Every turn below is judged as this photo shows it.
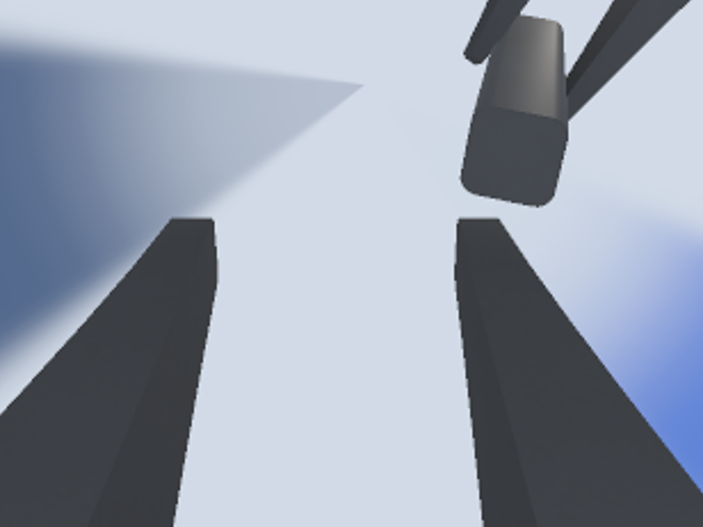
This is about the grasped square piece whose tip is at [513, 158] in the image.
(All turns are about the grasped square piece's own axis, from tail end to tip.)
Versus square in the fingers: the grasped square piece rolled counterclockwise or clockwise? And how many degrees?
Counterclockwise, 28°
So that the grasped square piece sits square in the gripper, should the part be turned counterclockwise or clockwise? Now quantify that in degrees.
Clockwise, 28°
